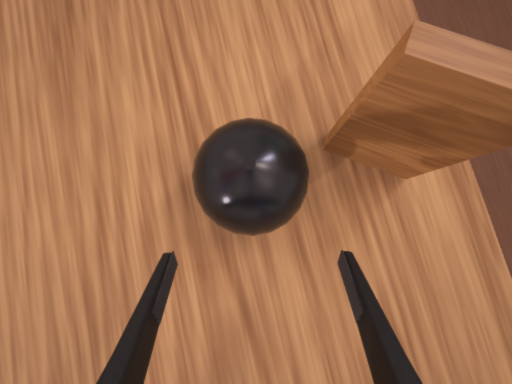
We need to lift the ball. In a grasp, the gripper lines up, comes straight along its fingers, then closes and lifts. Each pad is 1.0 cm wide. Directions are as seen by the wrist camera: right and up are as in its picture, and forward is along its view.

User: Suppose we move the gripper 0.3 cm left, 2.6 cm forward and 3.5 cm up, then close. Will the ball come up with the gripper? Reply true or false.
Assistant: true
